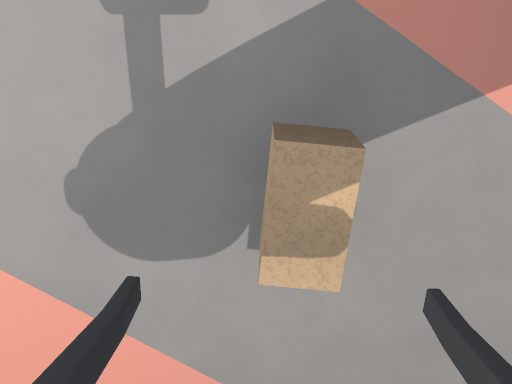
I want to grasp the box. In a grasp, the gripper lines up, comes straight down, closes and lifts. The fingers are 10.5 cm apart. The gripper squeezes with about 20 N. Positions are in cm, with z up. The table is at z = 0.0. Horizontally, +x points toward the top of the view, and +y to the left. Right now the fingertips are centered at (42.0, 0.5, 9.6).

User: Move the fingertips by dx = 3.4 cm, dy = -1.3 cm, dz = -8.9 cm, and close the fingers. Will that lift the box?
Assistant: Yes
